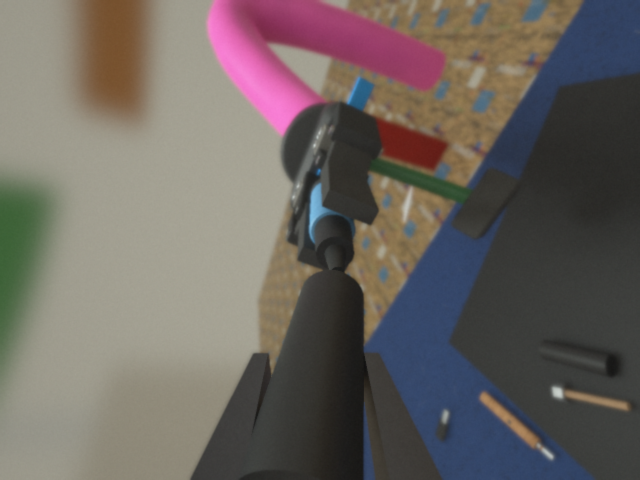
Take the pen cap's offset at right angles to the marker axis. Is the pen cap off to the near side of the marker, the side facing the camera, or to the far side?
far

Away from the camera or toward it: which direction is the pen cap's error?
Away from the camera.

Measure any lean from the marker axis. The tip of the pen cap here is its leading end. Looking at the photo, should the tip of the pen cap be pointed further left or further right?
It should be pointed further left.

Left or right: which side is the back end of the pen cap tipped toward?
Left

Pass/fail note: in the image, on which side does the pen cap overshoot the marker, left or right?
Left

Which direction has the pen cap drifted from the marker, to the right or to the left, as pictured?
It has drifted to the left.

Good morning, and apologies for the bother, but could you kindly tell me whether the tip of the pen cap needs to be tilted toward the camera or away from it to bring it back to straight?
Toward
